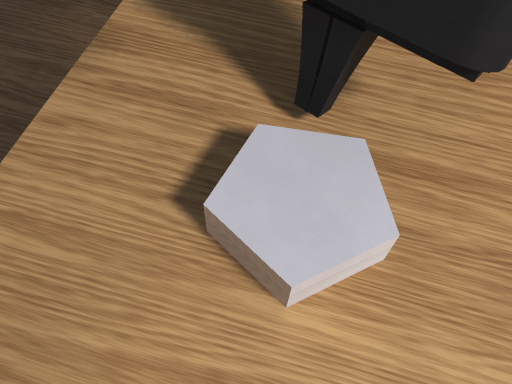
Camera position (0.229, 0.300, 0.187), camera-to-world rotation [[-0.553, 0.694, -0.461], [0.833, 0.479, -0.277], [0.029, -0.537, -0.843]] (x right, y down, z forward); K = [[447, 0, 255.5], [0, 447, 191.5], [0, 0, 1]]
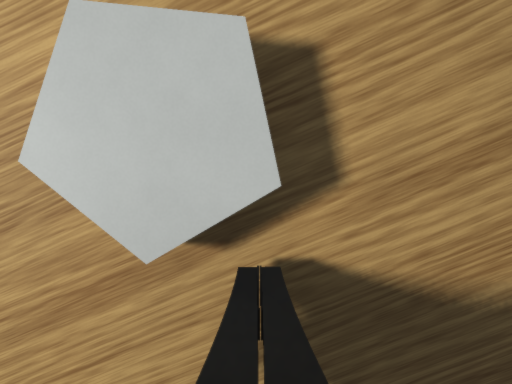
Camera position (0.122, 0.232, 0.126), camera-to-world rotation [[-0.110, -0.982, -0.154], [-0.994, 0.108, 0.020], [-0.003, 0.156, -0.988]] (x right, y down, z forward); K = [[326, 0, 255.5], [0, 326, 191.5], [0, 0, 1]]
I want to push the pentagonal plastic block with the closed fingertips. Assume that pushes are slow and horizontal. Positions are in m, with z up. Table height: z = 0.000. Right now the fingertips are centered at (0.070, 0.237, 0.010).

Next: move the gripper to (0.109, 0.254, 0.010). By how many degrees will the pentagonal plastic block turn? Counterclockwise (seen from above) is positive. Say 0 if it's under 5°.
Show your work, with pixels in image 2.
The push goes from (259, 279) to (199, 182).
In image 2, it goes mostly up.
The center of mass is at (163, 131).
The push's line passes through the center of mass.
Pushing up, through the center of mass, slides it with almost no turn.
Answer: 0

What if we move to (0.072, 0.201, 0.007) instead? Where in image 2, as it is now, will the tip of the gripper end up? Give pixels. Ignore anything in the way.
(350, 261)
